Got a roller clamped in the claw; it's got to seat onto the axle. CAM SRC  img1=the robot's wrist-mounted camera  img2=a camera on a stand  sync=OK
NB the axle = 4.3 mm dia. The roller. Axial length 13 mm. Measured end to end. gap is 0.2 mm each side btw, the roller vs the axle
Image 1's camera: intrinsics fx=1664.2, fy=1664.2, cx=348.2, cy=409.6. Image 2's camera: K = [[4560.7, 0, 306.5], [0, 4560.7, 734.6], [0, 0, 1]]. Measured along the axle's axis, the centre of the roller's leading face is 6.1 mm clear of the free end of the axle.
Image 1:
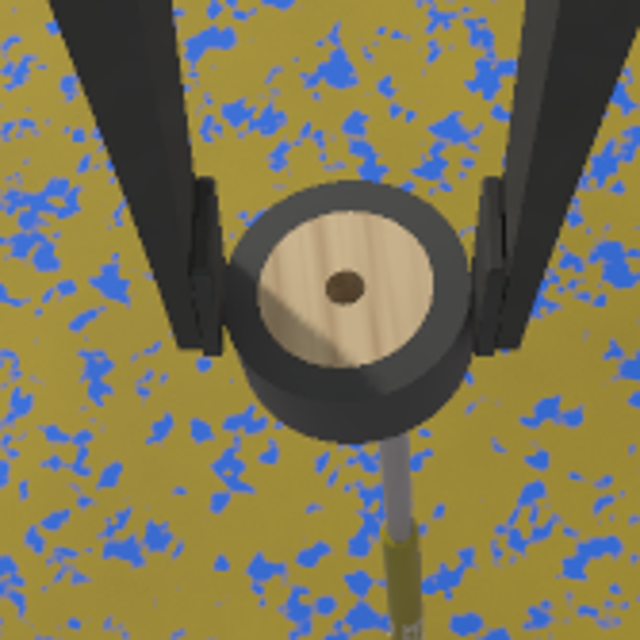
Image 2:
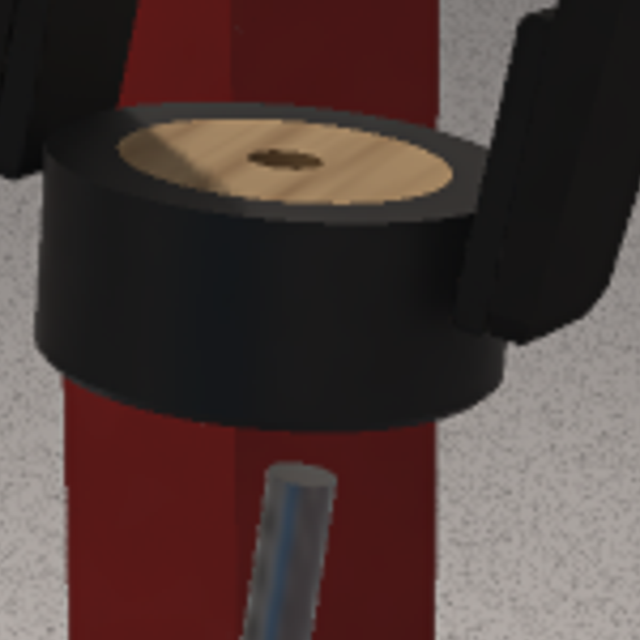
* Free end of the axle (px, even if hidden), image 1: (388, 362)
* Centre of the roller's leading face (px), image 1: (357, 337)
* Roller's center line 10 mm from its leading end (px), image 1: (348, 299)
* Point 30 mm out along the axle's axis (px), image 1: (379, 237)
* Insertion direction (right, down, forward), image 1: [0.05, 0.43, 0.90]
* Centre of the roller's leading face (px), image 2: (268, 364)
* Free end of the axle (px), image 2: (302, 474)
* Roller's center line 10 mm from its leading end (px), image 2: (281, 206)
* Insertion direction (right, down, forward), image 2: [-0.15, 0.92, 0.36]
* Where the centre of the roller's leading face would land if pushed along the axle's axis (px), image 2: (254, 458)
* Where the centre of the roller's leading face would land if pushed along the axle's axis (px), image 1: (360, 360)
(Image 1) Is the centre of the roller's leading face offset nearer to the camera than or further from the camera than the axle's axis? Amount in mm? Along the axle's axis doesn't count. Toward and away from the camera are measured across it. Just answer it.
Further, 0.7 mm
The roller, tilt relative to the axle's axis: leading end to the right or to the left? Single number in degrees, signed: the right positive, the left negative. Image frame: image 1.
4
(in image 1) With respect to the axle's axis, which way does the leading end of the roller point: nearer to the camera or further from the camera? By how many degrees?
Further, 1 degree
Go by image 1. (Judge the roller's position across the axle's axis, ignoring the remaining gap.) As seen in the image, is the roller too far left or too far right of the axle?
Too far left
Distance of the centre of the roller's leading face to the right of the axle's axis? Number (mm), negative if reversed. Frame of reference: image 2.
-3.1
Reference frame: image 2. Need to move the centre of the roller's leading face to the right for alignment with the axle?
Yes
